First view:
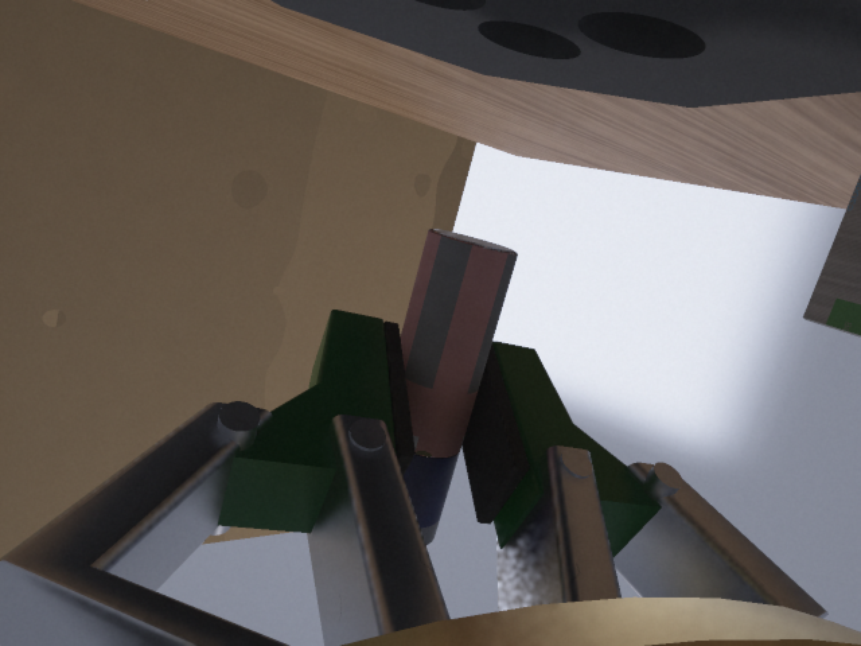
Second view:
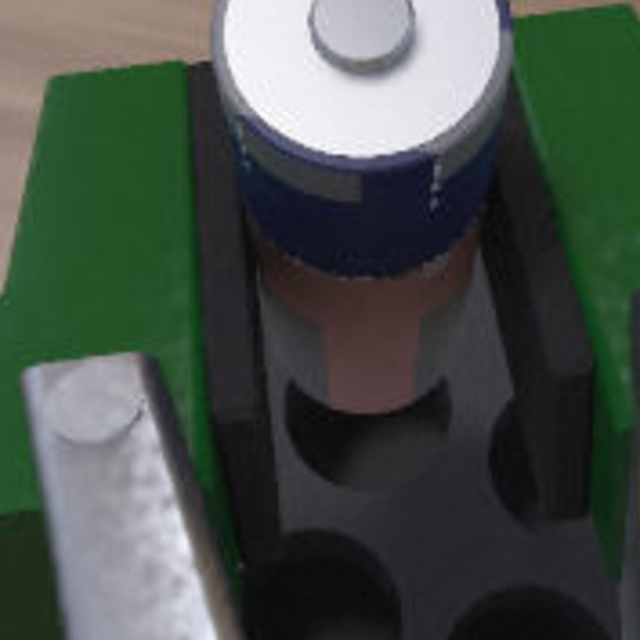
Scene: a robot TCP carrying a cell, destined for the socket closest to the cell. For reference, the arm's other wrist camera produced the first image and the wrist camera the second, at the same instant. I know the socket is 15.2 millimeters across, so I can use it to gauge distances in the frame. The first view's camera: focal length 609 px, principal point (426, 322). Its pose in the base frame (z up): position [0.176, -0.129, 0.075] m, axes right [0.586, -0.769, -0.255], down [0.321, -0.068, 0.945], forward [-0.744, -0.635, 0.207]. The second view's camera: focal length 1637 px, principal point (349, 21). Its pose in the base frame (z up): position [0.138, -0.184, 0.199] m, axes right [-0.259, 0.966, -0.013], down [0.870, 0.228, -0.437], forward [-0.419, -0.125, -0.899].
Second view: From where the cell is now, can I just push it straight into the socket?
Yes. It's lined up and straight, so guide it straight in.
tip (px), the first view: (473, 239)
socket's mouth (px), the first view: (528, 41)
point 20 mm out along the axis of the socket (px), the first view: (490, 179)
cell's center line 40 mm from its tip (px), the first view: (409, 472)
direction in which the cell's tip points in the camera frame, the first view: [0.25, -0.94, -0.21]
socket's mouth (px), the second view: (367, 406)
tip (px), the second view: (366, 318)
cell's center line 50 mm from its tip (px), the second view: (361, 28)
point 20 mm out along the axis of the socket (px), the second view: (366, 349)
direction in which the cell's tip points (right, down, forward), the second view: [0.01, 0.44, 0.90]
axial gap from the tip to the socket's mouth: 29 mm
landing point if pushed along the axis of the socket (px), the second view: (367, 406)
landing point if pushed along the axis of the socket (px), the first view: (529, 41)
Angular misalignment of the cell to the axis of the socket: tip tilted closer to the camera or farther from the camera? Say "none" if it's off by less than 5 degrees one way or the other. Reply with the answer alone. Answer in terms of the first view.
none
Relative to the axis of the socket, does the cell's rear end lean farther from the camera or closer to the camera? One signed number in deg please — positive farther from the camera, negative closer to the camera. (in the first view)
0
